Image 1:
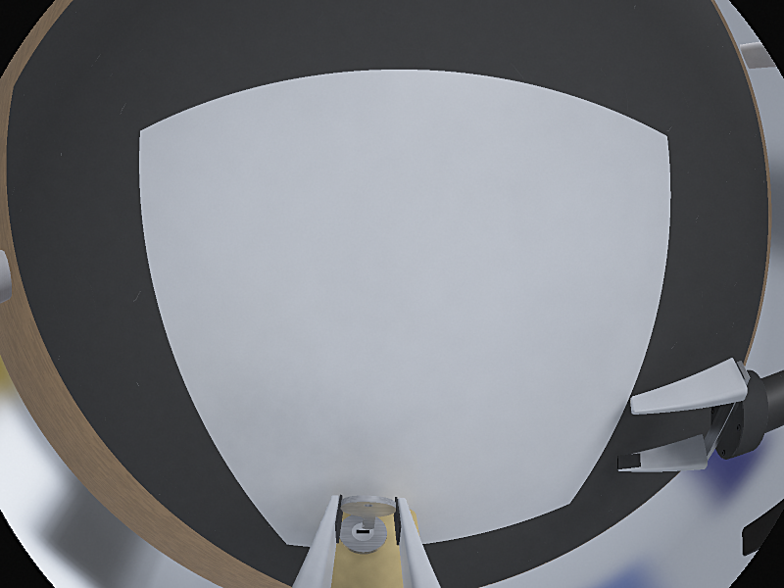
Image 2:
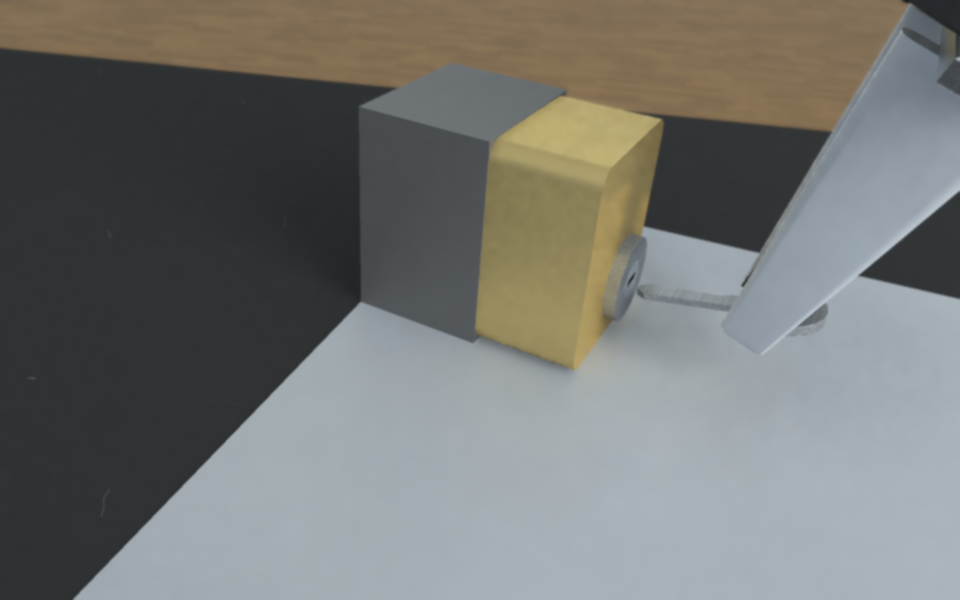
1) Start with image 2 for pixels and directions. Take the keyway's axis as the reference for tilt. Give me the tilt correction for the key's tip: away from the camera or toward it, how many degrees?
Toward the camera, 5.4°

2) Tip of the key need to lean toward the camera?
Yes

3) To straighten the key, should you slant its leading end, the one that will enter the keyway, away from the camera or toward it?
toward

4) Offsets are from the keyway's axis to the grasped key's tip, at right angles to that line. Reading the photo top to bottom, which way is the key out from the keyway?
Toward the bottom

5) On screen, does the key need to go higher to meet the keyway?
Yes

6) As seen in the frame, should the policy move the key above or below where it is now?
Above

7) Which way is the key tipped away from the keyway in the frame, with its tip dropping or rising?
dropping

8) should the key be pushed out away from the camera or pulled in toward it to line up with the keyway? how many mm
pushed out away from the camera, 1.8 mm

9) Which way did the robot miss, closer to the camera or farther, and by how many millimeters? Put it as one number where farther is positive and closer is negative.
-1.8 mm

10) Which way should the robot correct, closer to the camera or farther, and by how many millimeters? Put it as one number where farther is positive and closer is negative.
+1.8 mm
